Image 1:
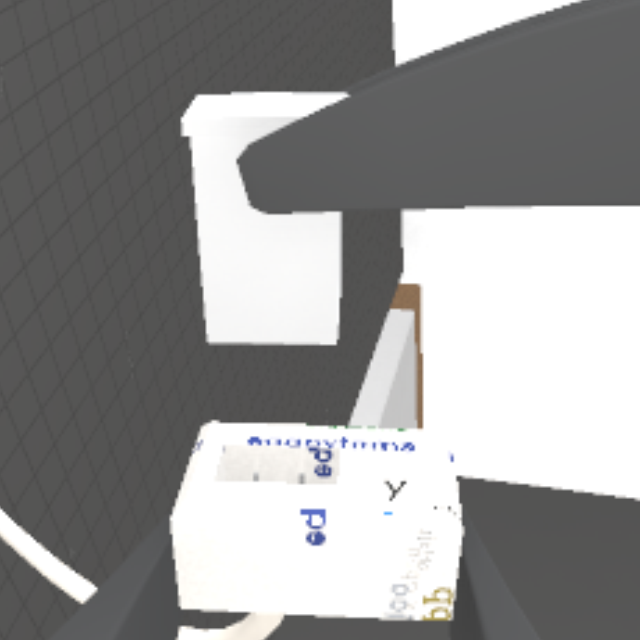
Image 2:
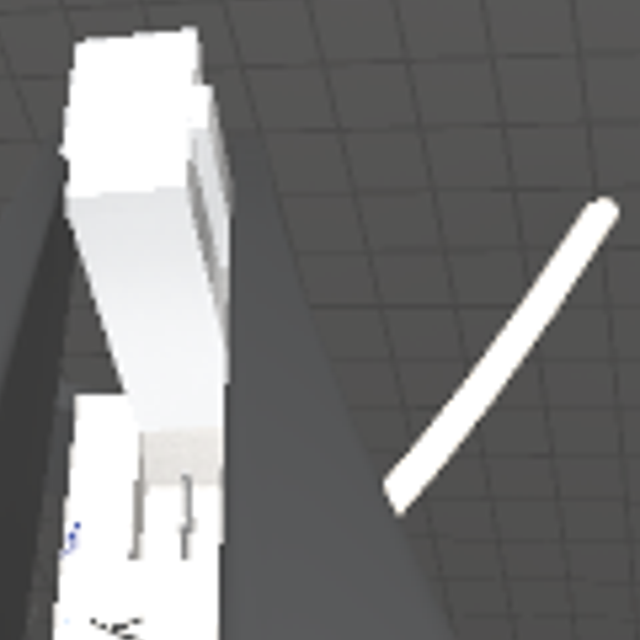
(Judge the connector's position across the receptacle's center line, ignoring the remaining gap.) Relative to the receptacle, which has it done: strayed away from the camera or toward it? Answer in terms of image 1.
away
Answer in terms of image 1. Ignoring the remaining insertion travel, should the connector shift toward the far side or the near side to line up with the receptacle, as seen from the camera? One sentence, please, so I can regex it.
It should shift toward the near side.
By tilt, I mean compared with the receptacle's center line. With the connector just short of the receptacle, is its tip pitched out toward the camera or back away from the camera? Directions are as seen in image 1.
Back away from the camera
